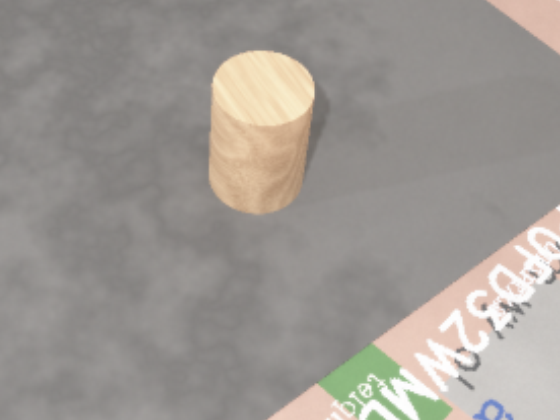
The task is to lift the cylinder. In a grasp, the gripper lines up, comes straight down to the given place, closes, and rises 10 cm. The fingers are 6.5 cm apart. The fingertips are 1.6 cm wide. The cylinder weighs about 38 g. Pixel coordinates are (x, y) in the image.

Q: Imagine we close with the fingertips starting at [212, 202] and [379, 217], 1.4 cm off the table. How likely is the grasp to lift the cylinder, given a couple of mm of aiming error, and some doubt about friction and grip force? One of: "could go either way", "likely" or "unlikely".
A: unlikely
